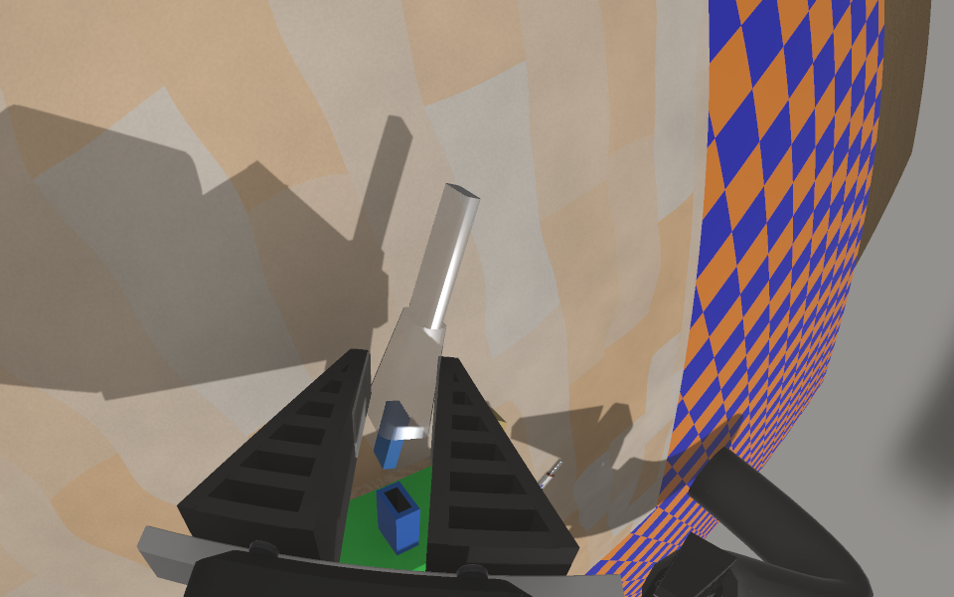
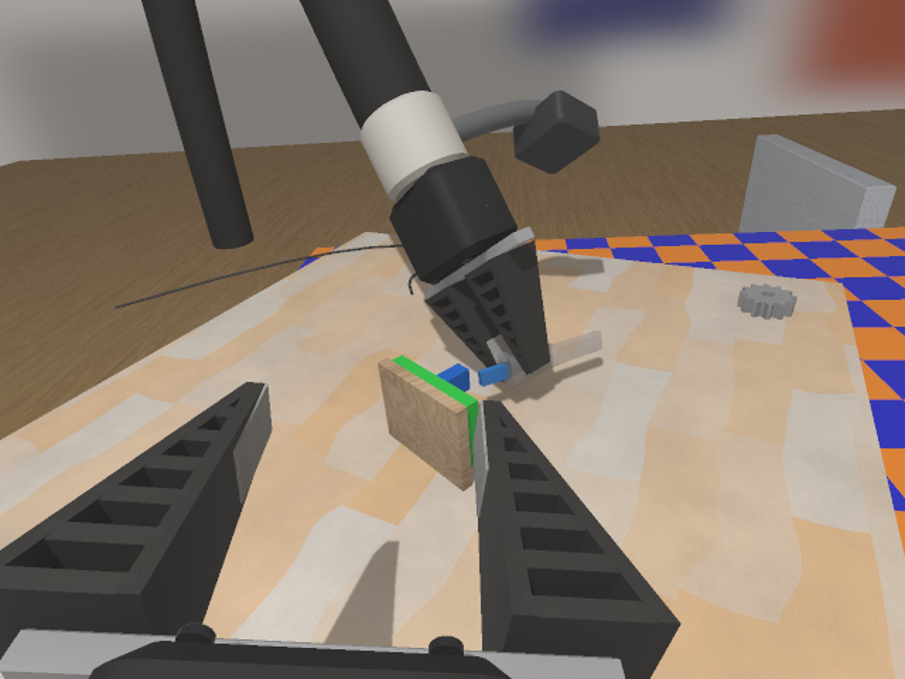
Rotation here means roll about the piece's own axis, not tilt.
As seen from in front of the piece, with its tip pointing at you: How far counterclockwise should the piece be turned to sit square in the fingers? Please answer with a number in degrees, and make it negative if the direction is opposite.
28
